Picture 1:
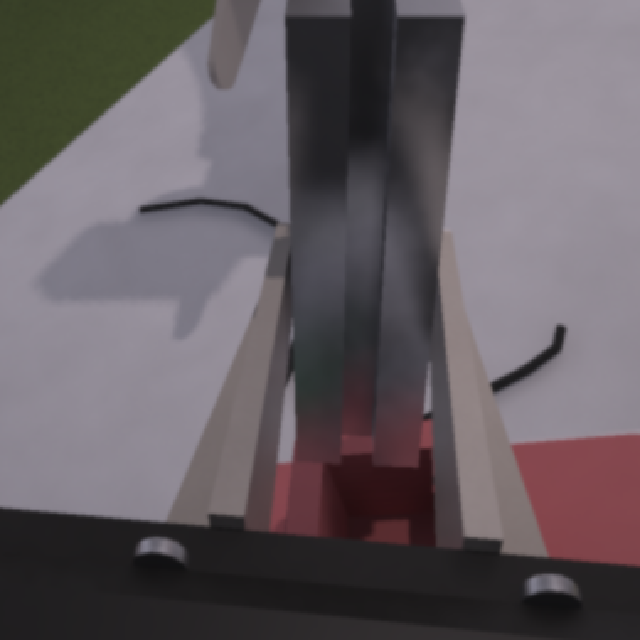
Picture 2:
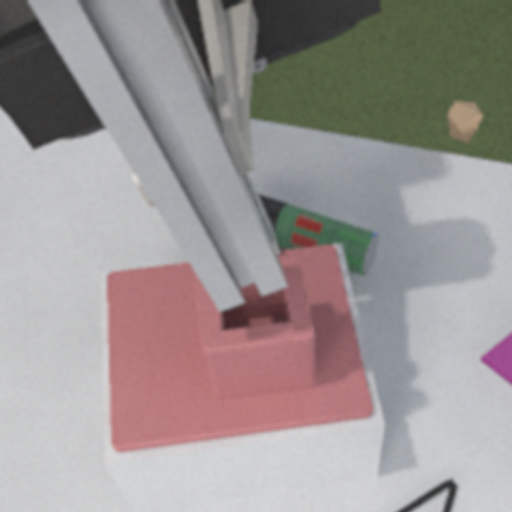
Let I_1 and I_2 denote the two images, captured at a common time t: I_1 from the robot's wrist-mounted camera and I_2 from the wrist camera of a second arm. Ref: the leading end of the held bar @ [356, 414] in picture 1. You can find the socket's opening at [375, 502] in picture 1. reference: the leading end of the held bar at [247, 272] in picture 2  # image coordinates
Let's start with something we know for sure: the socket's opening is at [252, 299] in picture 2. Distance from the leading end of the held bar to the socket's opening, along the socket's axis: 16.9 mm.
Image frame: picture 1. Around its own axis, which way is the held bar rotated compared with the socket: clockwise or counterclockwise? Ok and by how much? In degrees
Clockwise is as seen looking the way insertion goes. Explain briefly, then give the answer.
Across its bottom, its midline runs from [298, 412] to [413, 416]
Matched to the socket, that would run from [299, 410] to [413, 418]
So it's rolled about 3° counterclockwise
Final answer: 3° counterclockwise
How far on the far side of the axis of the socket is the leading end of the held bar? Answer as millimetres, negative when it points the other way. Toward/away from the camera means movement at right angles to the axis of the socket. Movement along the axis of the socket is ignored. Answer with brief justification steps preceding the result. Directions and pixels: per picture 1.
Picture 1: bottom at [356, 414], socket at [375, 502]
Picture 2: bottom at [247, 272], socket at [252, 299]
Let g be the gap along the axis, d the offset away from picture 1's camera, and s the offset to the right in picture 1
s ≈ 2.1 mm
In picture 1 it looks 14.3 mm out along the axis: 0.58 g + 0.82 d - 0.01 s = 14.3
In picture 2 it looks 7.3 mm out along the axis: 0.69 g - 0.68 d - 0.24 s = 7.3
Solving: g = 16.8 mm, d = 5.6 mm
Final answer: 5.6
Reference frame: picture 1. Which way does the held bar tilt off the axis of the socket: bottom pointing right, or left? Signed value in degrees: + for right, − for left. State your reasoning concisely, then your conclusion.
Bottom at [356, 414]
50 mm back along its center line: [364, 186]
If it were straight, that would be at [274, 191]
The difference has a component of 84.9 px right
At about 6.96 px/mm, that's 84.9 / 6.96 = 12.2 mm
Its top leans asin(12.2 / 50) = 14° that way, so its bottom points left
Final answer: -14
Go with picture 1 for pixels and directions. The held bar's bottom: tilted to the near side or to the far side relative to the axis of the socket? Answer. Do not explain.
Far side
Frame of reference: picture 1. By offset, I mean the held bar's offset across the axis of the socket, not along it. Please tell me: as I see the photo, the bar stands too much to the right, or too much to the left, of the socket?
Too much to the right
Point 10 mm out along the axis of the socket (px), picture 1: [363, 468]
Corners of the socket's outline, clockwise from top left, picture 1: [323, 456], [431, 447], [437, 556], [315, 562]
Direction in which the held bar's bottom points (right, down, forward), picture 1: [0.03, 0.83, 0.55]
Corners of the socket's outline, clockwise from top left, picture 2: [215, 278], [281, 270], [291, 321], [221, 330]
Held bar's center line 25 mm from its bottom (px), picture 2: [210, 201]
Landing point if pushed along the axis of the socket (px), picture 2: [253, 314]
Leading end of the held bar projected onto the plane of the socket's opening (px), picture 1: [377, 473]
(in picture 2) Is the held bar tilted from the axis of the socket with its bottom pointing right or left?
Right
